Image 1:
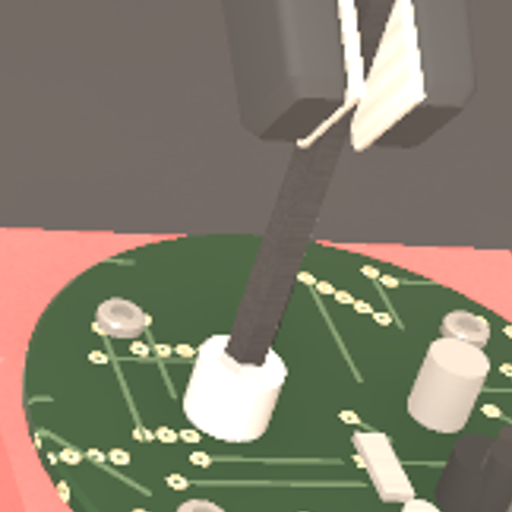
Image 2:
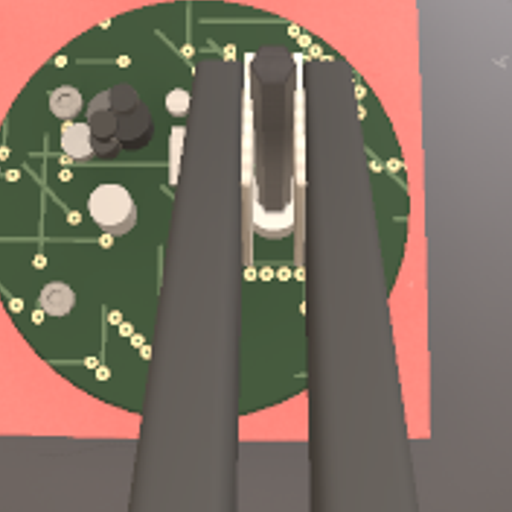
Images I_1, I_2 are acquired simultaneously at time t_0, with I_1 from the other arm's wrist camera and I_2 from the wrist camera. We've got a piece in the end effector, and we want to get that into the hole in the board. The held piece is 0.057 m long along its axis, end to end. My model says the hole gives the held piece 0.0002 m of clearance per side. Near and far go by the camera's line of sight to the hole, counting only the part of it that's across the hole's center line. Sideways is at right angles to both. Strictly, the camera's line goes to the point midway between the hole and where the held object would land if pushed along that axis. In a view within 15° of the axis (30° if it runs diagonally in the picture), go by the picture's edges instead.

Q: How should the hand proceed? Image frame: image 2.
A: It's lined up and straight, so push it straight in.
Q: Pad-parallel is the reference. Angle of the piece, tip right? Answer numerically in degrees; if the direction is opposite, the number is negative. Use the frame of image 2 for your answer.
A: 0
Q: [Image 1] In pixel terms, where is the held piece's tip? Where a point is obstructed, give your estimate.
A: (245, 354)
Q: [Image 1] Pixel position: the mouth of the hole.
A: (242, 362)
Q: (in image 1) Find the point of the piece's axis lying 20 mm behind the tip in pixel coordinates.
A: (303, 190)
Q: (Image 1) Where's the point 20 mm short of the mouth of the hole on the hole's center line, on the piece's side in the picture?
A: (300, 198)
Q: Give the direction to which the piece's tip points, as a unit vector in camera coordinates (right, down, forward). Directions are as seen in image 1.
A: [-0.17, 0.81, 0.56]
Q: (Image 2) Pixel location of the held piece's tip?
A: (274, 198)
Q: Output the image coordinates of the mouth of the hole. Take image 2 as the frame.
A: (274, 200)
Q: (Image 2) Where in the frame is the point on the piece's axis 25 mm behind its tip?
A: (273, 152)
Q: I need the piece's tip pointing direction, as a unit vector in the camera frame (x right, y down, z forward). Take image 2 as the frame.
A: [0.00, 0.29, 0.96]
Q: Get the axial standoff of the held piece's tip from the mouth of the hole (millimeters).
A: 1.0
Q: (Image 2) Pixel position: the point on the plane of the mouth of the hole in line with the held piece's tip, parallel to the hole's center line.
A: (274, 200)
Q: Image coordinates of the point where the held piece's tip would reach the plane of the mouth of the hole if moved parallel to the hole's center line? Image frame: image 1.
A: (242, 362)
